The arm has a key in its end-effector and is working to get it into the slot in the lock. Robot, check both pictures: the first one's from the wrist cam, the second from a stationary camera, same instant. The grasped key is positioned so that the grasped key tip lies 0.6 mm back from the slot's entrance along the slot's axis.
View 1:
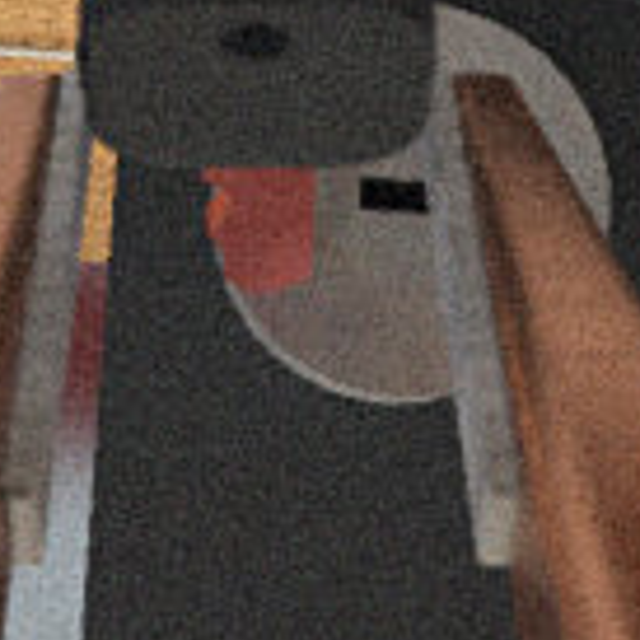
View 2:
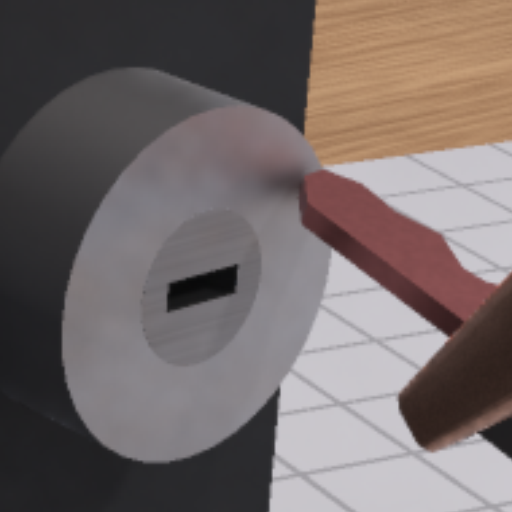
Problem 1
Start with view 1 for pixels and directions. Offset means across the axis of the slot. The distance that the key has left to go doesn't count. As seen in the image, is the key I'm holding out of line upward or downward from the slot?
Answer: downward
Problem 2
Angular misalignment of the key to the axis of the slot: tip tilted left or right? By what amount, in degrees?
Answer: 1° right
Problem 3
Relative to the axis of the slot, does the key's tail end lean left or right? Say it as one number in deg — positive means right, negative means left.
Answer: -1
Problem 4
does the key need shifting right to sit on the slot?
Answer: yes
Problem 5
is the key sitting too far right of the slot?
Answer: no
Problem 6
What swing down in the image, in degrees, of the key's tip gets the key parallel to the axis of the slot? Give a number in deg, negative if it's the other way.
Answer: -16
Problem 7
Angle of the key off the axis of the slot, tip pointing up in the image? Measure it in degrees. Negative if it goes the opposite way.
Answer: -16
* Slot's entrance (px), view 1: (411, 196)
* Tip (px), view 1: (260, 278)
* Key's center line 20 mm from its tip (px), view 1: (258, 164)
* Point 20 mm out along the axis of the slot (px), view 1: (442, 151)
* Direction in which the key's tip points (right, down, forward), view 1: [0.00, 0.43, 0.90]
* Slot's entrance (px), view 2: (202, 288)
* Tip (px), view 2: (310, 183)
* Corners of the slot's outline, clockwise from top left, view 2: (167, 282), (237, 263), (235, 293), (165, 312)
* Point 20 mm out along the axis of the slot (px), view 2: (380, 366)
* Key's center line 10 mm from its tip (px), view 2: (395, 247)
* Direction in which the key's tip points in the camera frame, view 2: [-0.63, -0.60, 0.49]
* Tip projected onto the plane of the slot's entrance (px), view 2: (305, 181)
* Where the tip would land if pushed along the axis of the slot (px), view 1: (259, 279)
